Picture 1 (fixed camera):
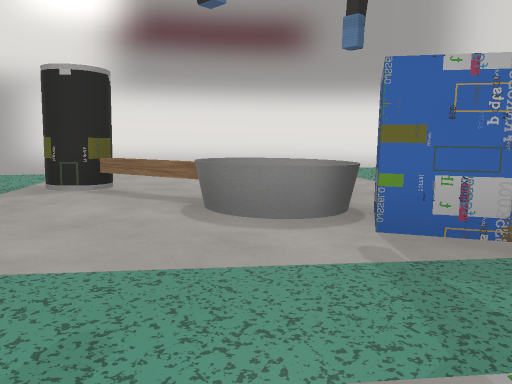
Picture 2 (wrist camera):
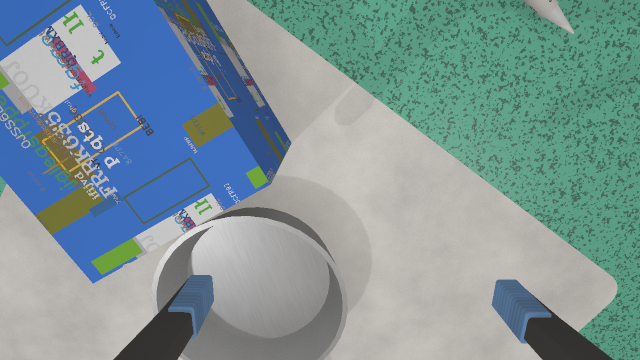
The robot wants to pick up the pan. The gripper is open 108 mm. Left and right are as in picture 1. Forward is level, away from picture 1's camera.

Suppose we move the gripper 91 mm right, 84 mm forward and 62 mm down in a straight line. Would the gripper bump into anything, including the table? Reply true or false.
true
